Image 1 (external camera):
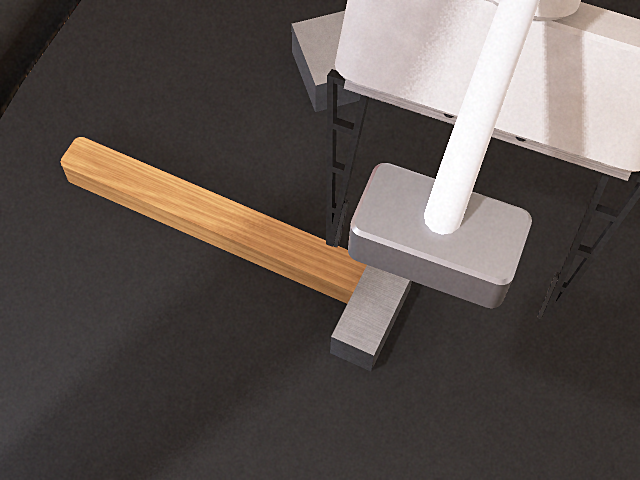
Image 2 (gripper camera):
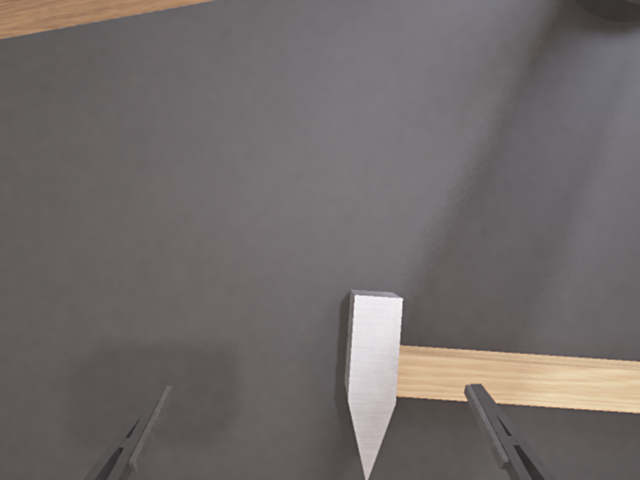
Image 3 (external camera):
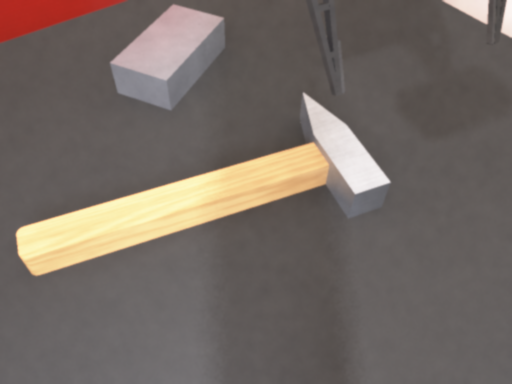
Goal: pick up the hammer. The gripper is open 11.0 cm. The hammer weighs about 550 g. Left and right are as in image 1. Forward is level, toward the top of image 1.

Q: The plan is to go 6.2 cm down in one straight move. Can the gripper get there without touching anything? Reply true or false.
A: true
